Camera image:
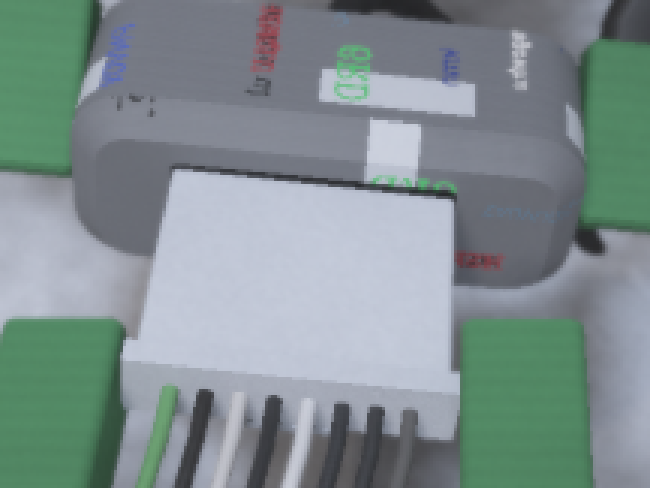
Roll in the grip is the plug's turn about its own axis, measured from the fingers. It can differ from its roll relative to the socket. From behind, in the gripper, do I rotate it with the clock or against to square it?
against
